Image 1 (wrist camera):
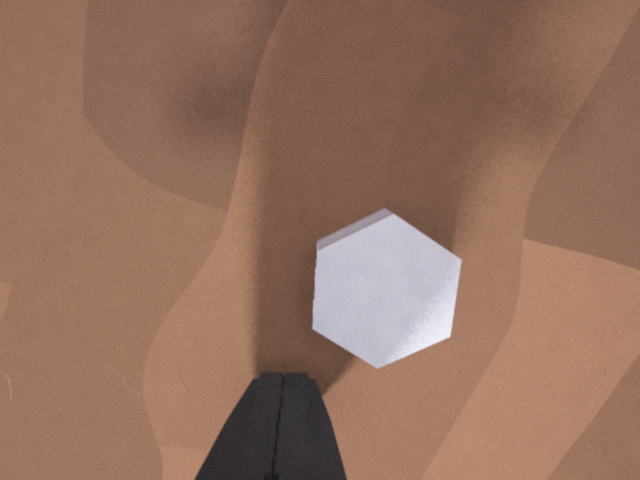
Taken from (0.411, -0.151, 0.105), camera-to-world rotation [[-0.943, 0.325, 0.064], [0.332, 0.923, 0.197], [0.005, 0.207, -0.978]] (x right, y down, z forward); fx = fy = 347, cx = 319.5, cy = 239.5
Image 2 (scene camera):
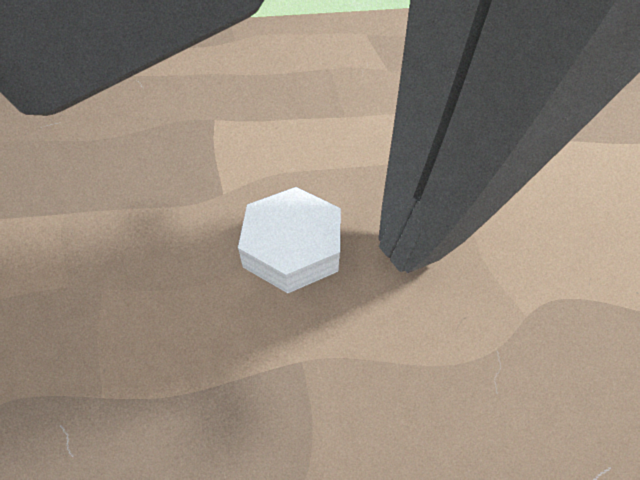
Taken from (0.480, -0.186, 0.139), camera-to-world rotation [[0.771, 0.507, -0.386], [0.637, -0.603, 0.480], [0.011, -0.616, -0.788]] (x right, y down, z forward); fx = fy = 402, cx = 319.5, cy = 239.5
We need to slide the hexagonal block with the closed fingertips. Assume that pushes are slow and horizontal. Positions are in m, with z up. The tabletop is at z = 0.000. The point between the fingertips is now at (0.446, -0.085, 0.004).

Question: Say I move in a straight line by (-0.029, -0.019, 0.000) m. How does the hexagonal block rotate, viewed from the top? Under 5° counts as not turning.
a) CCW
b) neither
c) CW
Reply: b
